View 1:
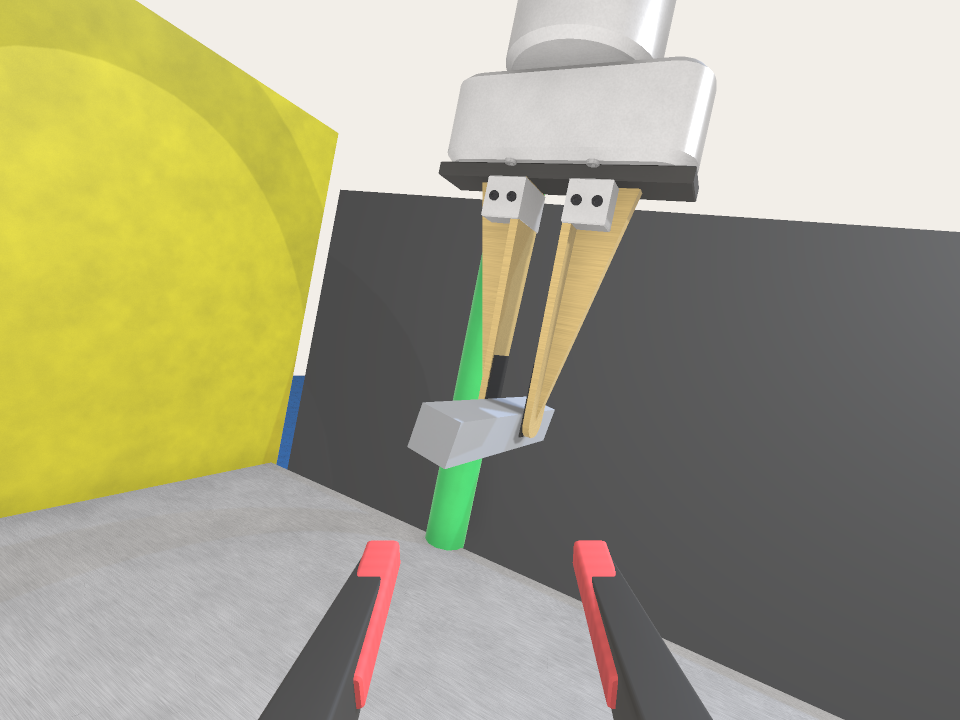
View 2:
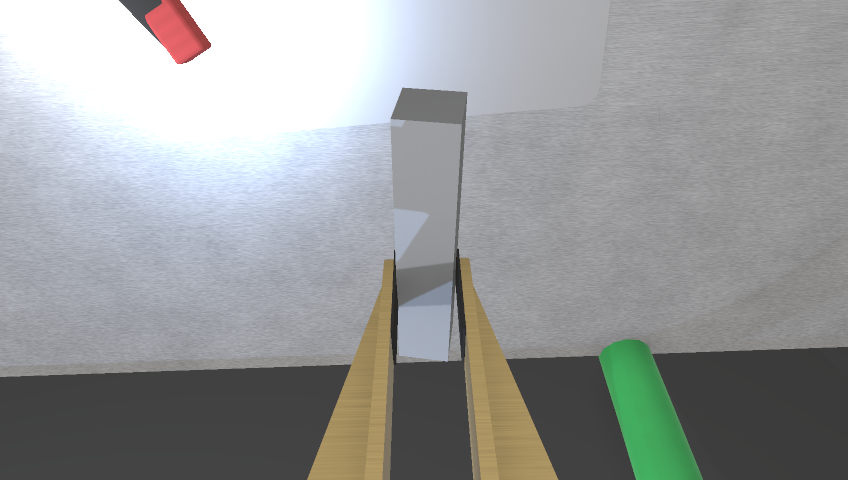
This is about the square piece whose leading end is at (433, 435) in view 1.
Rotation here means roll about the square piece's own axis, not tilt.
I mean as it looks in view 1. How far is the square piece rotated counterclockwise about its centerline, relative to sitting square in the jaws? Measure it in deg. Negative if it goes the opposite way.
-9
